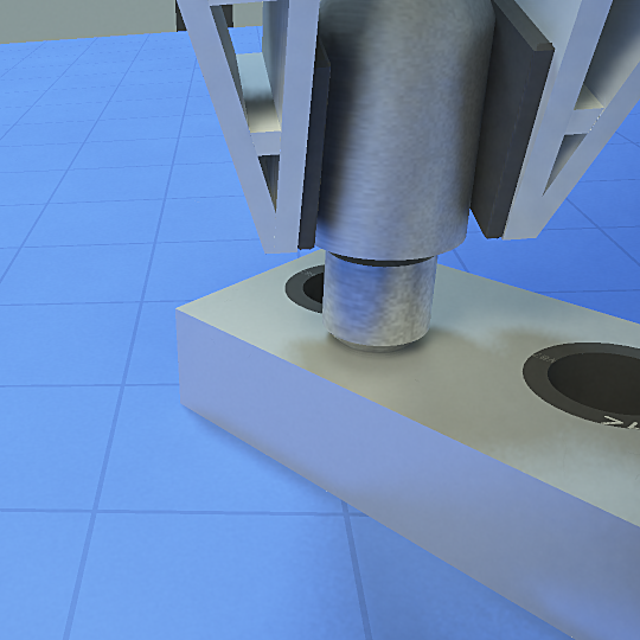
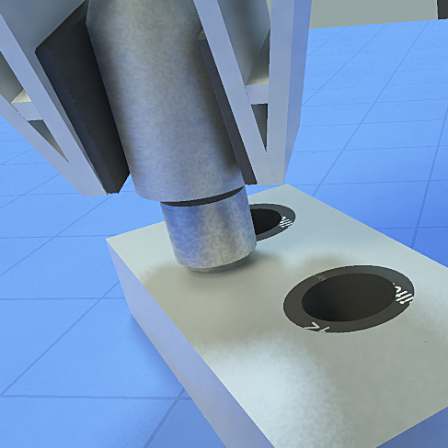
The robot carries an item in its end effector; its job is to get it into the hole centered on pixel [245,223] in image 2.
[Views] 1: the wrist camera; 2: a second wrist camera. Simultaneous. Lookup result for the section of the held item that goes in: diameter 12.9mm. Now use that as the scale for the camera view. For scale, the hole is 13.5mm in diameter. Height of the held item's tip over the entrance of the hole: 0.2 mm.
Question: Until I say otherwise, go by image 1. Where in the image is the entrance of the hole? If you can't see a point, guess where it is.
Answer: [351, 288]

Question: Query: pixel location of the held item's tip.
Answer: [373, 335]

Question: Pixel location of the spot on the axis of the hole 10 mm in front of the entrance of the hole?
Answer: [355, 221]

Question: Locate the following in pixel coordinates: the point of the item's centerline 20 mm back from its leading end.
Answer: [386, 181]

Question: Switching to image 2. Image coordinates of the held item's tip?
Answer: [219, 259]

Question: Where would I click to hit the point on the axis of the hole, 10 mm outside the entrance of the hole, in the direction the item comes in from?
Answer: [233, 171]

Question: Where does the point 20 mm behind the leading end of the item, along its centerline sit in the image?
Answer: [189, 140]

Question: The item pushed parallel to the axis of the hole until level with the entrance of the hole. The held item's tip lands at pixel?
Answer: [219, 260]

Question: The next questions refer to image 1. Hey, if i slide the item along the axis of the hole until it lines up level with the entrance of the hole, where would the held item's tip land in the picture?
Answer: [373, 336]

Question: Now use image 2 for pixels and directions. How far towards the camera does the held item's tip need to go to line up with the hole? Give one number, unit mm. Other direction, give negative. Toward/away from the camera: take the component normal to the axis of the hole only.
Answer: -13.8

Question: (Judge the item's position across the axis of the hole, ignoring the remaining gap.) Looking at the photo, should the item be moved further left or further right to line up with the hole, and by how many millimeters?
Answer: Further right, 5.6 mm

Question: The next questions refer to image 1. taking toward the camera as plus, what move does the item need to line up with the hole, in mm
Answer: -14.6 mm
